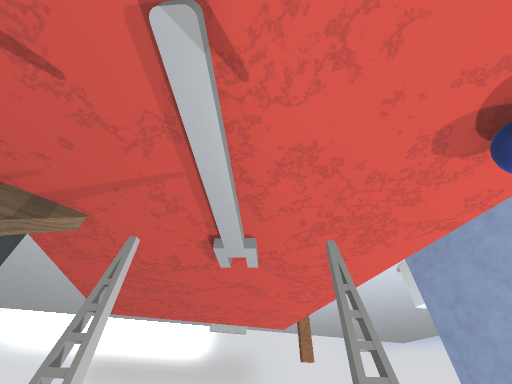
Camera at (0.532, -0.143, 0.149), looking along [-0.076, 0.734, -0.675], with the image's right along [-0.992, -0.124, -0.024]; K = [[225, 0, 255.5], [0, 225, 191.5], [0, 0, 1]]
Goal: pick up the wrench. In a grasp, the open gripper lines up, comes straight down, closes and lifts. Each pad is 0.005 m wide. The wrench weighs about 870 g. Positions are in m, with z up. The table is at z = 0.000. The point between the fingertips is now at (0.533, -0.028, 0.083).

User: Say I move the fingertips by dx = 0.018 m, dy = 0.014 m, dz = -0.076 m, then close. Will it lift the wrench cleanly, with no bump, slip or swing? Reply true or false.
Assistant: false

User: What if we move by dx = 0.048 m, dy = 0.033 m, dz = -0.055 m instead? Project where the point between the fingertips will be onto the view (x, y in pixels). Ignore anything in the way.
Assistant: (178, 197)

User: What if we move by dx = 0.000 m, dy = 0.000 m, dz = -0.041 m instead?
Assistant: (237, 188)
